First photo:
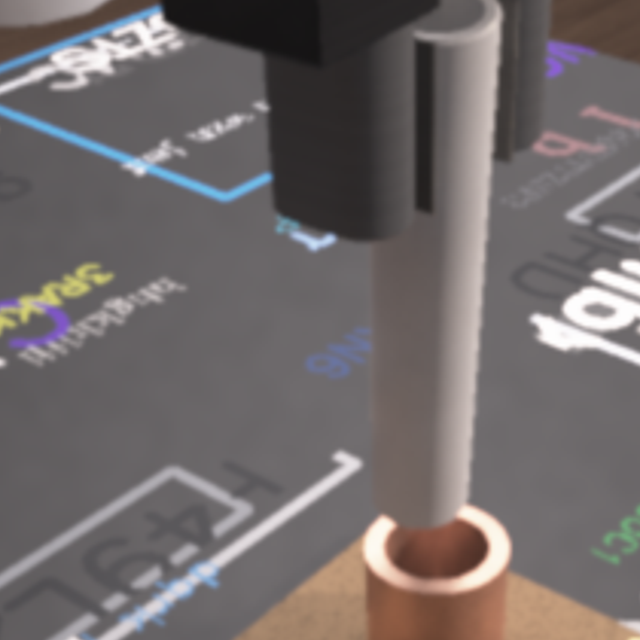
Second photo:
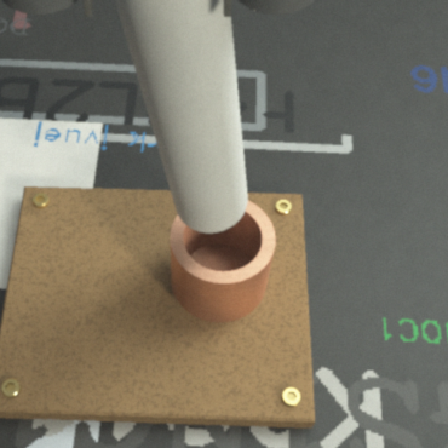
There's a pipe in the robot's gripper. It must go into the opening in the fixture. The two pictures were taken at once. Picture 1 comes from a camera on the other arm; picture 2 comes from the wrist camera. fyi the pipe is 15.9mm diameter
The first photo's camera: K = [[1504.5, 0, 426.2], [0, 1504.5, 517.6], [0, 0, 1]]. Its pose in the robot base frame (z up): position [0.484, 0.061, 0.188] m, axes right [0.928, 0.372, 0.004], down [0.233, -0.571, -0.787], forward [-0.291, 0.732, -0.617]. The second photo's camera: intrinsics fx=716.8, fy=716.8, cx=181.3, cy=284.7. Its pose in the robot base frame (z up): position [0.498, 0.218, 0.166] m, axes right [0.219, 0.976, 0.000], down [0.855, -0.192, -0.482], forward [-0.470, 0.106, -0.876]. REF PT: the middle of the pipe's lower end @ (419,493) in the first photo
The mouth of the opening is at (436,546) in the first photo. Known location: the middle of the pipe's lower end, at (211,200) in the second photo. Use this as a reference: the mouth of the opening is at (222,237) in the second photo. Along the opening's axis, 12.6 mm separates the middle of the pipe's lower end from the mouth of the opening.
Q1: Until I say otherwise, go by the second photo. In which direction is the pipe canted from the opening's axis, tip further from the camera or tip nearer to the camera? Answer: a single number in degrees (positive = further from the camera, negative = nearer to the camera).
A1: 7
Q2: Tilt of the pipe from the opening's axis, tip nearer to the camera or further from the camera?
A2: further
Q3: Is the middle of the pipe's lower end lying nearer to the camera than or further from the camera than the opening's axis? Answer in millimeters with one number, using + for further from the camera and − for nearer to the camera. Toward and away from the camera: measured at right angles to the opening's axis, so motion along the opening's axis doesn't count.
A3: 1.2
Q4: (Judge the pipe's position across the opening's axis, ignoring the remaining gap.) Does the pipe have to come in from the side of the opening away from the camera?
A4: Yes
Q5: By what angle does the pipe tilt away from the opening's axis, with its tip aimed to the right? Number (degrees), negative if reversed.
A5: 7
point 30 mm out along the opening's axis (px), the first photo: (438,398)
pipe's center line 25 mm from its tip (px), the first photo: (423,380)
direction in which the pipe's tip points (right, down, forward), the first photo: [-0.03, 0.67, 0.74]
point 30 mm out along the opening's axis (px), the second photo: (230,154)
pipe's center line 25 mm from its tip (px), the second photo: (198,135)
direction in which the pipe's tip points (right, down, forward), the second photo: [0.13, 0.37, 0.92]
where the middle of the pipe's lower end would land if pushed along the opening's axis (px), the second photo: (209,231)
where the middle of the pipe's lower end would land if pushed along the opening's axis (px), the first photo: (419,552)
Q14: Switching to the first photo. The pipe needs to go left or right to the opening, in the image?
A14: Right
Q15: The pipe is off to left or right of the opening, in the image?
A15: Left
